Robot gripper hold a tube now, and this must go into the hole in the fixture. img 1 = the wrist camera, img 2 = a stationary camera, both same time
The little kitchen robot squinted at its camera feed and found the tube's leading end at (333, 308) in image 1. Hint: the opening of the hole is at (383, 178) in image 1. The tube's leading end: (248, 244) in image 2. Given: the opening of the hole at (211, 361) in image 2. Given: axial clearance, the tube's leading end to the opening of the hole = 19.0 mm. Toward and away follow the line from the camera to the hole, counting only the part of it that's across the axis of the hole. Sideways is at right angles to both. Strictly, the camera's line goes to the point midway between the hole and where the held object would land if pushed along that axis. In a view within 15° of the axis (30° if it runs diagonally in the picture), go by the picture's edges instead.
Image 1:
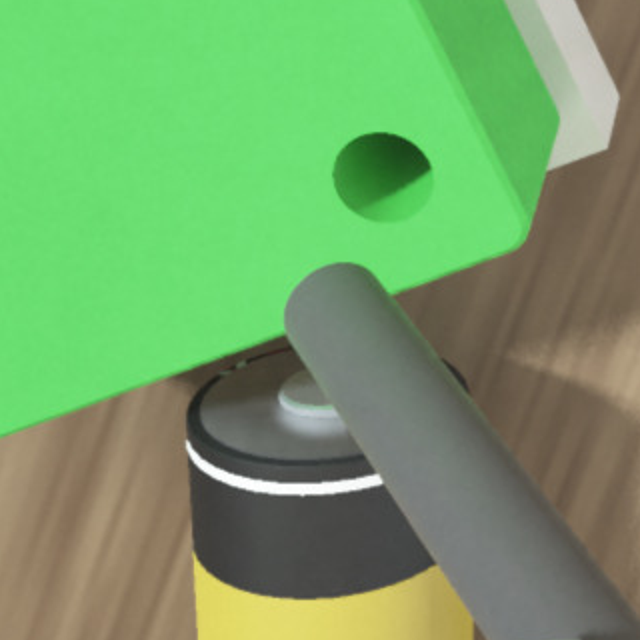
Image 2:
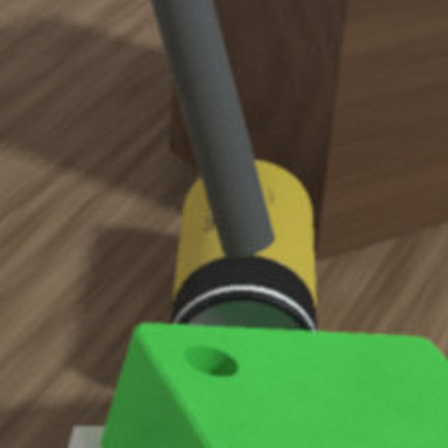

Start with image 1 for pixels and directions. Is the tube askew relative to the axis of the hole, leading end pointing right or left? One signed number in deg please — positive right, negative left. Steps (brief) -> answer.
Leading end at (333, 308)
30 mm back along its center line: (490, 527)
If it were straight, that would be at (219, 563)
The difference has a component of 234.2 px right
At about 16.4 px/mm, that's 234.2 / 16.4 = 14.3 mm
Its tail end leans asin(14.3 / 30) = 28° that way, so its leading end points left
So: -28
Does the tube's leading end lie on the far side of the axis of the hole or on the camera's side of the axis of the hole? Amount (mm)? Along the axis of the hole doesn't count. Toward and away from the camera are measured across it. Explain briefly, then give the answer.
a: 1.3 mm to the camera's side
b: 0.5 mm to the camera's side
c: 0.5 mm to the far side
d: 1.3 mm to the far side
Image 1: leading end at (333, 308), hole at (383, 178)
Image 2: leading end at (248, 244), hole at (211, 361)
Let g be the gap along the axis, d the offset away from image 1's camera, and s the offset to the right in image 1
s ≈ 0.7 mm
In image 1 it looks 10.2 mm out along the axis: 0.48 g + 0.88 d = 10.2
In image 2 it looks 17.3 mm out along the axis: 0.88 g + 0.46 d + 0.13 s = 17.3
Solving: g = 18.9 mm, d = 1.3 mm
So: d
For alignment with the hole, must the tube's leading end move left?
yes
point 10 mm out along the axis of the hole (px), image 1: (357, 235)
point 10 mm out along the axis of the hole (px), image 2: (231, 303)
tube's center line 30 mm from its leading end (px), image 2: (192, 41)
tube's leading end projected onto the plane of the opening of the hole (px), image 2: (210, 356)
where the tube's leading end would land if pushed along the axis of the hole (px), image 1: (386, 192)
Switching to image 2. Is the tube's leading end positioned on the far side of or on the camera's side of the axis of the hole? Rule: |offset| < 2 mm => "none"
none
